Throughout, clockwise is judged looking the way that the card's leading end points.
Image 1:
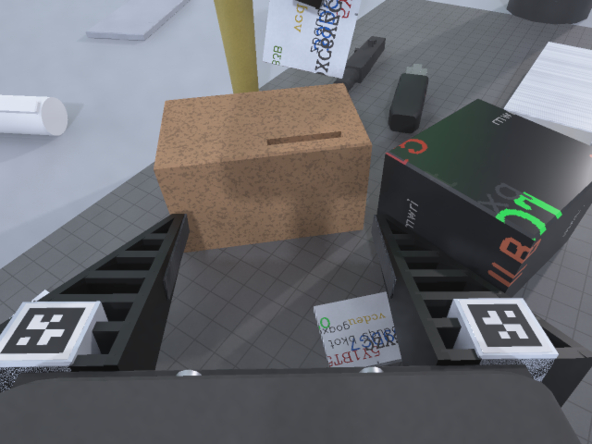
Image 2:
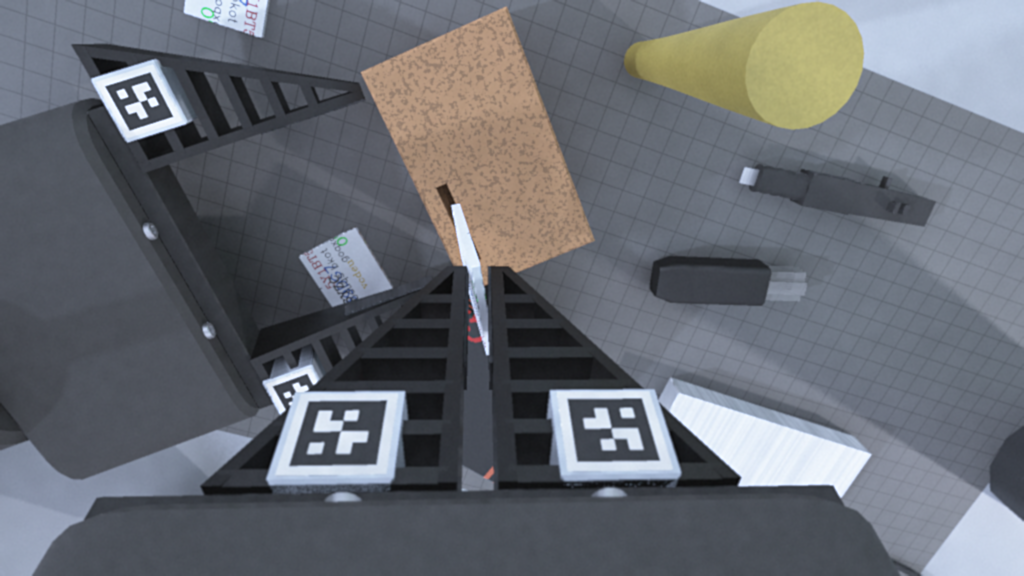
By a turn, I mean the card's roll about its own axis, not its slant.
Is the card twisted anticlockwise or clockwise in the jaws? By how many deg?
anticlockwise, 8.9 deg

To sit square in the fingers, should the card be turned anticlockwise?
no
